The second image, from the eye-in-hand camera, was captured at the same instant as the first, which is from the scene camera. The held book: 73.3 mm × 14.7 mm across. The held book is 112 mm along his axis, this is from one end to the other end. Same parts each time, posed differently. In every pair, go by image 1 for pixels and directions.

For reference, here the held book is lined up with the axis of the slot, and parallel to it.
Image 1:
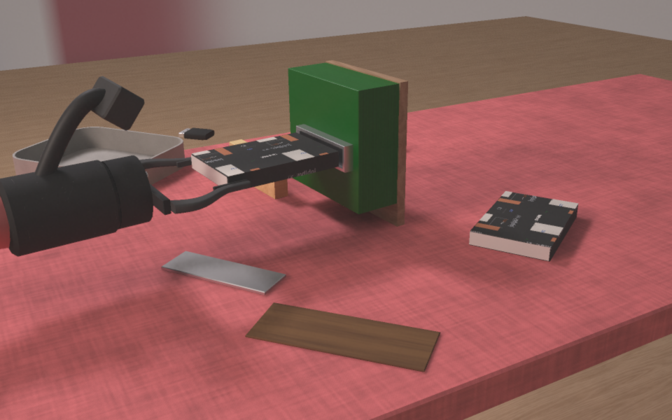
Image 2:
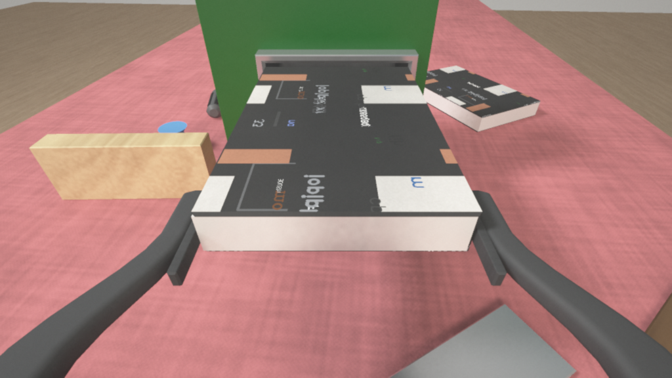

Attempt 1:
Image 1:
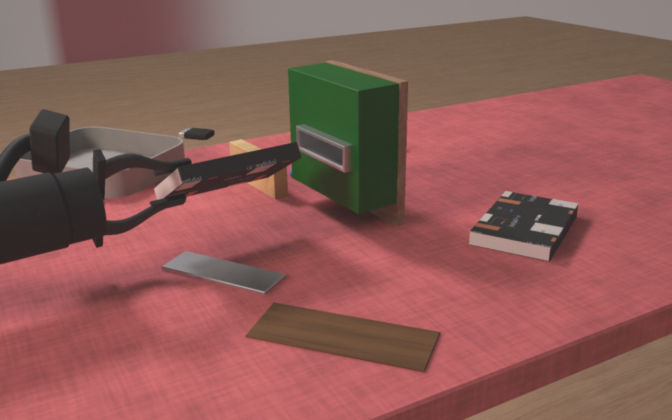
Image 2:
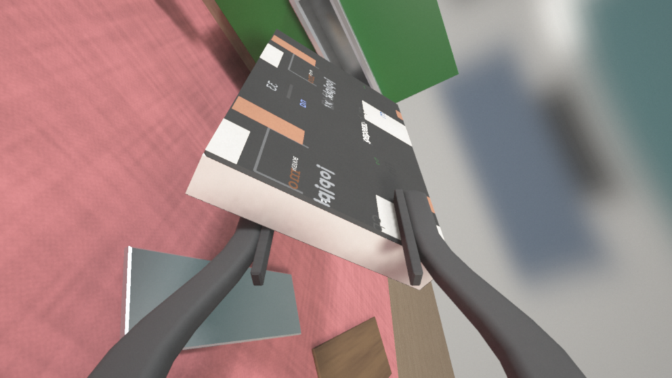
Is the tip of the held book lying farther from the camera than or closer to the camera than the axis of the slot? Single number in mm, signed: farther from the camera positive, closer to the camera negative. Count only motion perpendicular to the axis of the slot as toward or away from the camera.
2.2

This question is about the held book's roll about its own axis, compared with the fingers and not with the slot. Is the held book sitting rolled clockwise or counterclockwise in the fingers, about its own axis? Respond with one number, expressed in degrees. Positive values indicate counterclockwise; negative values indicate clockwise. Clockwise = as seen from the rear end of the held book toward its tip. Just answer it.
-31.8

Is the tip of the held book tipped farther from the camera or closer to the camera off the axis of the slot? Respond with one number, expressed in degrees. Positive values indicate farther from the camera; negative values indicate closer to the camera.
0.0

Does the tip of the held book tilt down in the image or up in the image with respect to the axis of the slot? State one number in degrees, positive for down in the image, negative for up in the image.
0.0

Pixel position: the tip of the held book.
(282, 160)

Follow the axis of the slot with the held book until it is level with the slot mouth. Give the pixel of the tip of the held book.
(318, 152)

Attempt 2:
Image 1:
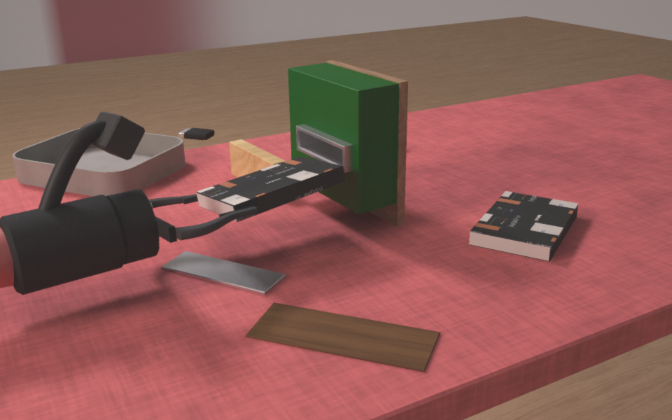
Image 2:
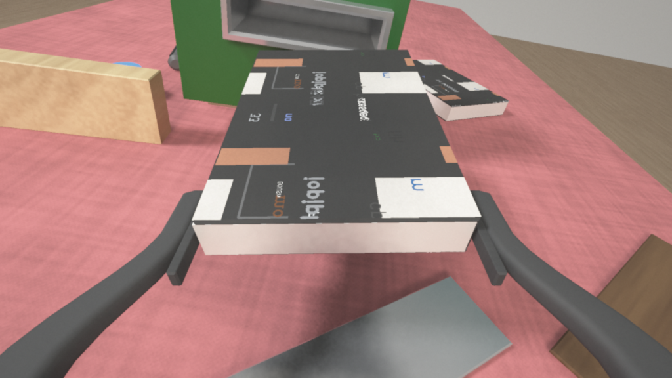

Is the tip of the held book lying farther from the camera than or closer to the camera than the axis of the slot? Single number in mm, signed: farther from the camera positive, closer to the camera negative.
-9.3

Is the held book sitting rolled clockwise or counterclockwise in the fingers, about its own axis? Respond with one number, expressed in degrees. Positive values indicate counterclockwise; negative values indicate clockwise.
0.0

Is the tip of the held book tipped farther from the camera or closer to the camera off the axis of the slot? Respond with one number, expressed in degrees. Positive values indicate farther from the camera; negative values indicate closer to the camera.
-0.4

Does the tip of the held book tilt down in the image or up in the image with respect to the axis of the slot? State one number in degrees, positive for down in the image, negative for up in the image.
-5.5

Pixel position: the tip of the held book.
(322, 168)

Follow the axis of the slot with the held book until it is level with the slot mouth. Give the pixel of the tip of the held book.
(328, 166)

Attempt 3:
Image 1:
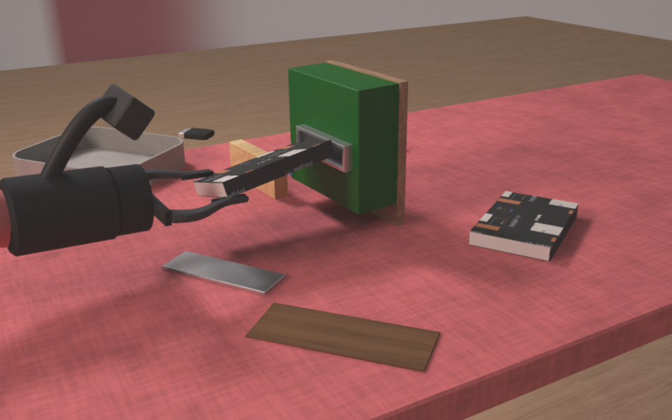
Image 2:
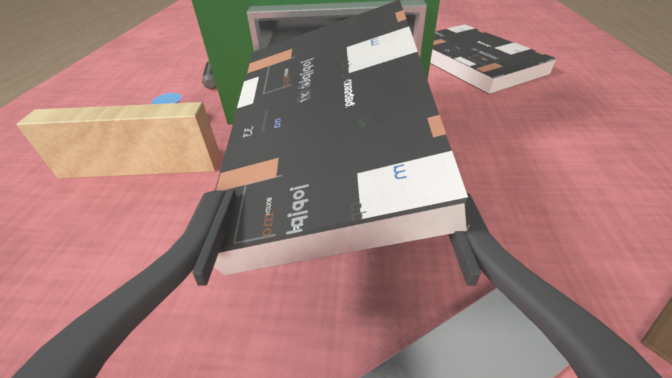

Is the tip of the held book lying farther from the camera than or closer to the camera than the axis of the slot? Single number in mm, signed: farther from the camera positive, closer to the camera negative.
5.0

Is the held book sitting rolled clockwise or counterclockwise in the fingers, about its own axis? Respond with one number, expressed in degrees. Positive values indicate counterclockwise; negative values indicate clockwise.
18.8

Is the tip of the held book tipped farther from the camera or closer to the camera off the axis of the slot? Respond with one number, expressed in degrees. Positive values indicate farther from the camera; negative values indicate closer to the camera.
-2.4

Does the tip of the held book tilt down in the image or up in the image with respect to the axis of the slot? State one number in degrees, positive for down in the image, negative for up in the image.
-7.9

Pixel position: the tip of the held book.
(314, 148)

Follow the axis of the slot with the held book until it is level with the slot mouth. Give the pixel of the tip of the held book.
(316, 148)
